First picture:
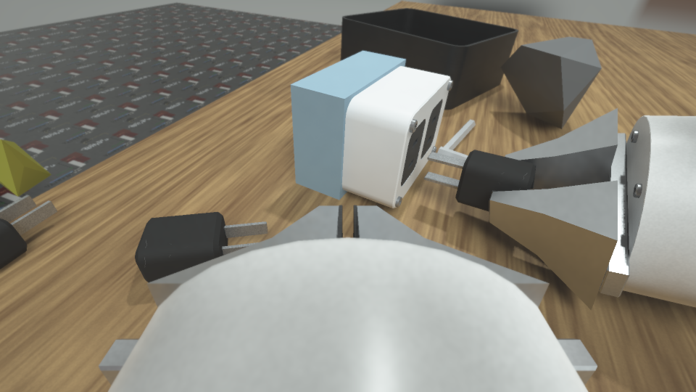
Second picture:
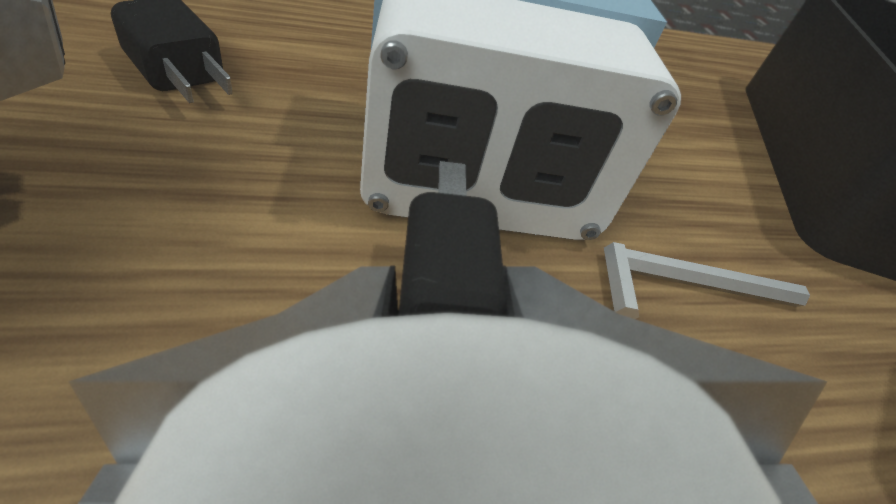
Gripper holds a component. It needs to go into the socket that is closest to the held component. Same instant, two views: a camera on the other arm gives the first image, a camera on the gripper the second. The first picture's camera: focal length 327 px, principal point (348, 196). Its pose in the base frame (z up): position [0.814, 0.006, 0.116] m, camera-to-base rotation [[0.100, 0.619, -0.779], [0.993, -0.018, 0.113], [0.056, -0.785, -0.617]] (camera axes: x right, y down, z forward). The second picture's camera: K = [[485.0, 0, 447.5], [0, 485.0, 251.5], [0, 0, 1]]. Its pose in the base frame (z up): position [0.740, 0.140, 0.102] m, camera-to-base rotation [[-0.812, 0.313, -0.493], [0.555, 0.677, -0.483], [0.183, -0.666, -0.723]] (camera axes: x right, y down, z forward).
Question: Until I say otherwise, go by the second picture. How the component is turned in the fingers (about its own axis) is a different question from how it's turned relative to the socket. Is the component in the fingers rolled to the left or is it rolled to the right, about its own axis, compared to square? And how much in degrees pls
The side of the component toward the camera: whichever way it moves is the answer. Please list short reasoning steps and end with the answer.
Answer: Across its tip, its midline runs from (436, 183) to (460, 186)
Square in the fingers, that would run from (436, 184) to (460, 184)
So it's rolled about 8° to the right
Answer: 8° right
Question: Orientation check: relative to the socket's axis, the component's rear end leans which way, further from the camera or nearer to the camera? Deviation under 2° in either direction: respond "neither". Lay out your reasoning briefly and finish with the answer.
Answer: If it were straight, the component would be seen about 39° from end-on
It's seen about 36° from end-on
Its rear end leans 39 - 36 = 3° nearer to the camera, so its tip points further from the camera
Answer: Nearer
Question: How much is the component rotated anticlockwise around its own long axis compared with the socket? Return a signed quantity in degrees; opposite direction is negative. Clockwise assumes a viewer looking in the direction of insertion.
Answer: +3
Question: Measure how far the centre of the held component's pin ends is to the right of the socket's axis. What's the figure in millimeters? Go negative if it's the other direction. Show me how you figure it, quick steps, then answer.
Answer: Tip at (448, 184), socket at (437, 141)
Gap along the axis ≈ 7.9 mm
Pushed straight in, it lands at (448, 166)
Its miss has a component of 11.0 px to the right
Scale that way ≈ 3.8 px/mm
Offset = 11.0 / 3.8 = 2.9 mm
Answer: +2.9
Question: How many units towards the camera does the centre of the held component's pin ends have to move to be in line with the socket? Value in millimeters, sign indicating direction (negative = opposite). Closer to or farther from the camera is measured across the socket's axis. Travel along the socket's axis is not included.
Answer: +7.7
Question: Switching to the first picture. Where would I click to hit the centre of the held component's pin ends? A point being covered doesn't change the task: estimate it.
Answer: (427, 165)
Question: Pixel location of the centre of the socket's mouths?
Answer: (413, 153)
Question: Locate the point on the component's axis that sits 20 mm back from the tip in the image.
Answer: (465, 176)
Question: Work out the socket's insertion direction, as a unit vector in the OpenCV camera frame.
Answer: [-0.88, -0.33, 0.35]
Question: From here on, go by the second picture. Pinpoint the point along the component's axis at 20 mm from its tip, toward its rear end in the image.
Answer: (448, 237)
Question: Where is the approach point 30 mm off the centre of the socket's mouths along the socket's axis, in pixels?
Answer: (436, 222)
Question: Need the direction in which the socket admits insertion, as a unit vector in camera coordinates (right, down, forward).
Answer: [0.00, -0.74, 0.68]
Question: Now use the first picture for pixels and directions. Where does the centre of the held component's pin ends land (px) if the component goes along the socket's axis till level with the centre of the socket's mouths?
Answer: (413, 161)
